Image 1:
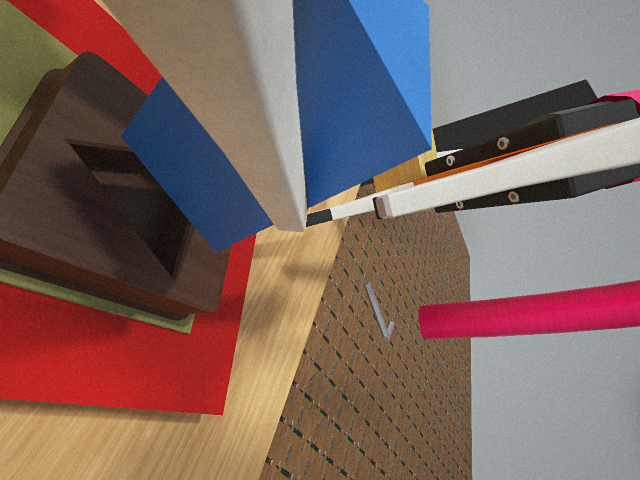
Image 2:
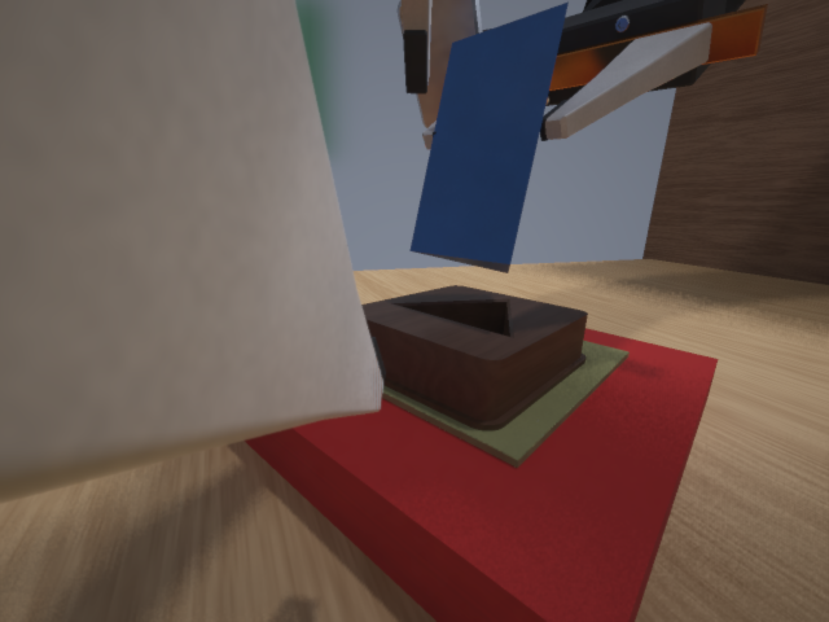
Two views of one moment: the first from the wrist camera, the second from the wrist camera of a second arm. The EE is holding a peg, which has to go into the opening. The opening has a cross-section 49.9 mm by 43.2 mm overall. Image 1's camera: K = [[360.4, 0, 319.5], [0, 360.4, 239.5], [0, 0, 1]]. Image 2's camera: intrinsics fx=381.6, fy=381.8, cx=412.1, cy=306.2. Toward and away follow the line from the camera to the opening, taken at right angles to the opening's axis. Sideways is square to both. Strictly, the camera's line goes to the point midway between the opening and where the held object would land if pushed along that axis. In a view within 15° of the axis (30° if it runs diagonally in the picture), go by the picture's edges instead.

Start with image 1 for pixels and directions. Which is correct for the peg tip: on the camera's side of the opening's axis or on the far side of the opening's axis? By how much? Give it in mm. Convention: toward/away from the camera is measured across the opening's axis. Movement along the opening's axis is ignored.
far side, 2 mm
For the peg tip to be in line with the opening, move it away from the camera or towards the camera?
towards
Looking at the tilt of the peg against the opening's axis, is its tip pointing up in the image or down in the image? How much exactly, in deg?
down, 10°
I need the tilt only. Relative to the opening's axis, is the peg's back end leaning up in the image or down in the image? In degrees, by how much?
up, 10°
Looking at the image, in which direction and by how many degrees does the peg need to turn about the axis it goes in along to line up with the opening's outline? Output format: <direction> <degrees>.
counterclockwise 3
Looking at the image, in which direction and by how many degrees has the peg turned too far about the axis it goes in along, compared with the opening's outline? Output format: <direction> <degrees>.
clockwise 3
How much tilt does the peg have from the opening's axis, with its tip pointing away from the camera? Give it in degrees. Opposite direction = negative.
10
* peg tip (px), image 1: [199, 179]
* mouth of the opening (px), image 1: [158, 194]
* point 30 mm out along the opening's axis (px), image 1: [219, 170]
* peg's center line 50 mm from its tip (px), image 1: [299, 98]
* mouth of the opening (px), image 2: [469, 311]
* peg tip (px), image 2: [474, 263]
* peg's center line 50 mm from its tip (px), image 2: [504, 122]
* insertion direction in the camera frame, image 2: [-0.04, 0.96, 0.26]
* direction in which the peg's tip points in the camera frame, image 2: [-0.20, 0.98, 0.07]
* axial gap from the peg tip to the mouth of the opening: 18 mm
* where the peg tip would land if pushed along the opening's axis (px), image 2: [470, 312]
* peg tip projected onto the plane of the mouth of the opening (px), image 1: [163, 192]
